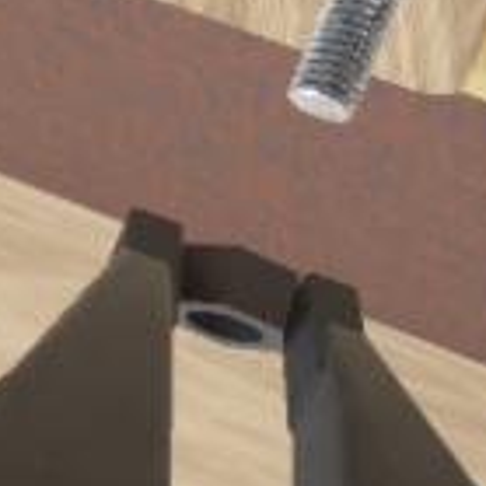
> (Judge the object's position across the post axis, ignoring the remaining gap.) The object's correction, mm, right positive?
1 mm

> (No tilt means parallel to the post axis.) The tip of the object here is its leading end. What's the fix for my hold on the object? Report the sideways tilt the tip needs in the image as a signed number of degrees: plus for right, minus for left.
6°

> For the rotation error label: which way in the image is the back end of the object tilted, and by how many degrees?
Right, 6°

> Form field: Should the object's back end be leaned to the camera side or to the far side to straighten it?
The back end should be leaned 10° to the far side.

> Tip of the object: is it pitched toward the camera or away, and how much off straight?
Away, 10°
